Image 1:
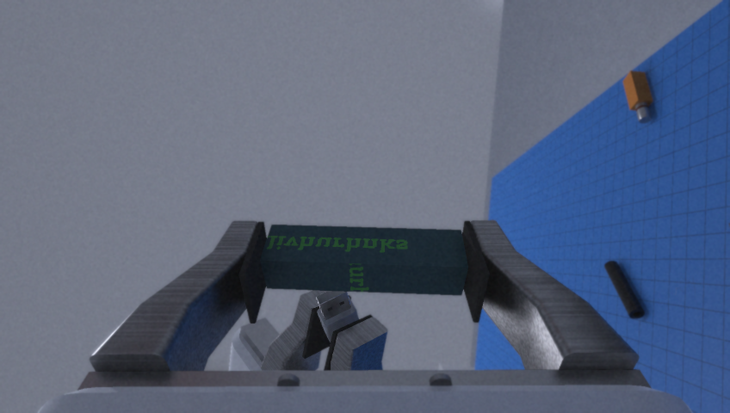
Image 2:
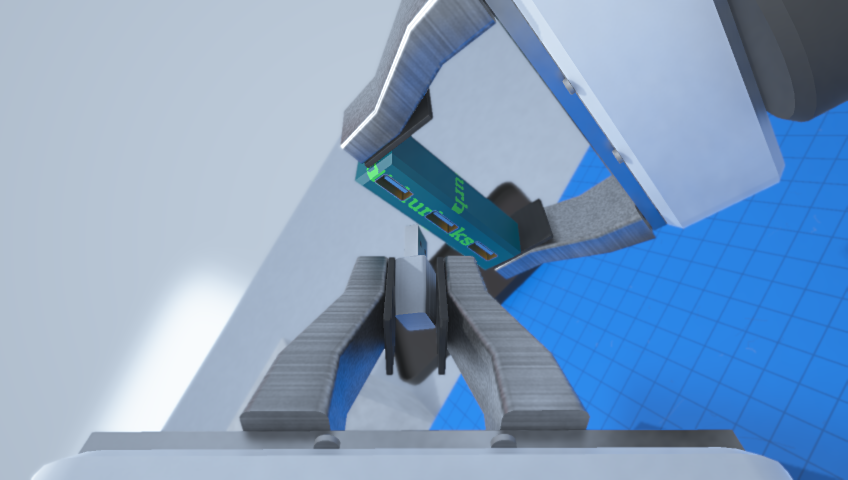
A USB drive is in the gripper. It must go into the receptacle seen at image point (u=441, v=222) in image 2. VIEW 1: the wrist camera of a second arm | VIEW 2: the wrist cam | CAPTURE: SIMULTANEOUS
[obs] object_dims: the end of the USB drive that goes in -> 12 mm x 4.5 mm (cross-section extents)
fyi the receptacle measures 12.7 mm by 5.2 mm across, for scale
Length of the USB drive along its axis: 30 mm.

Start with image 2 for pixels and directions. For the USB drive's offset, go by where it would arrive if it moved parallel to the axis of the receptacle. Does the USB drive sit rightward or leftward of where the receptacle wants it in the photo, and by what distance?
Leftward, 8.7 mm
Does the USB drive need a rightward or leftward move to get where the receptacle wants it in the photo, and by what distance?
Rightward, 8.7 mm
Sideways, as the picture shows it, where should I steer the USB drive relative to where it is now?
Further right
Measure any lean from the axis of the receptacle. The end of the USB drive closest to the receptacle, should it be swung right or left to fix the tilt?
It should be swung right.
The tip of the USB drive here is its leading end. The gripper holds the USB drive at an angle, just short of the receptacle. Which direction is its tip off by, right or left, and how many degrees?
Left, 2.0 degrees
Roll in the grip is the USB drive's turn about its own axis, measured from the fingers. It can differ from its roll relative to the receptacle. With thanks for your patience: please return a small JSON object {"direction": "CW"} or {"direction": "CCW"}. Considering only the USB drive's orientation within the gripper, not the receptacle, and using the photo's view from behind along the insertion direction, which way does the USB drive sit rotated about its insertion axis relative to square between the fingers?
{"direction": "CCW"}
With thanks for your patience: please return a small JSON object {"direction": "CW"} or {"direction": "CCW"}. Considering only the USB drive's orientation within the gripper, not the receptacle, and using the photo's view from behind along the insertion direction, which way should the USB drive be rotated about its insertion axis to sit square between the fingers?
{"direction": "CW"}
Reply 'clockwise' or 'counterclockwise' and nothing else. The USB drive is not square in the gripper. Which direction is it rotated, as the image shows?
counterclockwise
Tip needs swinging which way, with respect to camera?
Away from the camera.
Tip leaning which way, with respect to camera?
Toward the camera.
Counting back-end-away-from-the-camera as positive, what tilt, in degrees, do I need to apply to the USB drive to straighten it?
-7.4 degrees
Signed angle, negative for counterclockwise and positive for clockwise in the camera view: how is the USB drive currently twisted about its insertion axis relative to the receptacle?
28.6°
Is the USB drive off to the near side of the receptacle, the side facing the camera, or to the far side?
near
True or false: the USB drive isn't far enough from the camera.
True
